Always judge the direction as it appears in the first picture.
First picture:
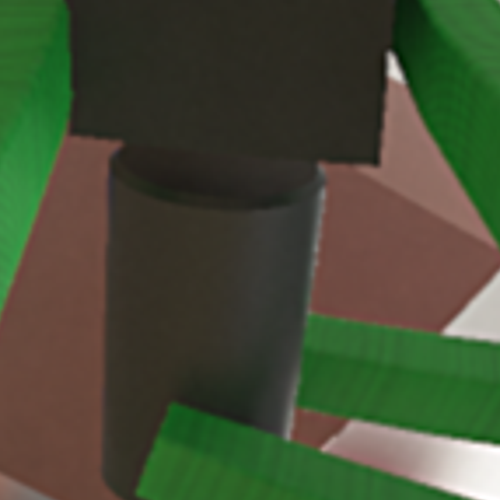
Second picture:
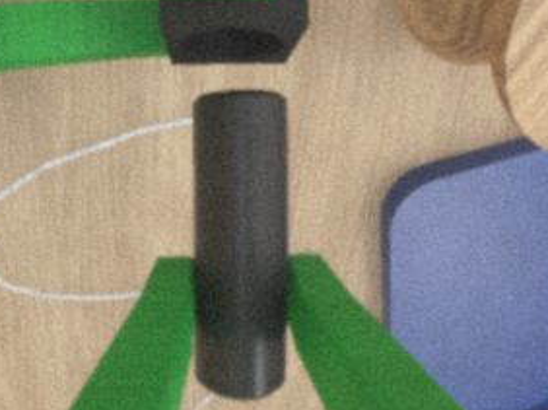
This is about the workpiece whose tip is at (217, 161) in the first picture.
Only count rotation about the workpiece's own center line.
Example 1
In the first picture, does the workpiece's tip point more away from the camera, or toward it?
Toward

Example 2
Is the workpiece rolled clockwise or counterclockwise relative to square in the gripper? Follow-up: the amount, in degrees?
Counterclockwise, 5 degrees
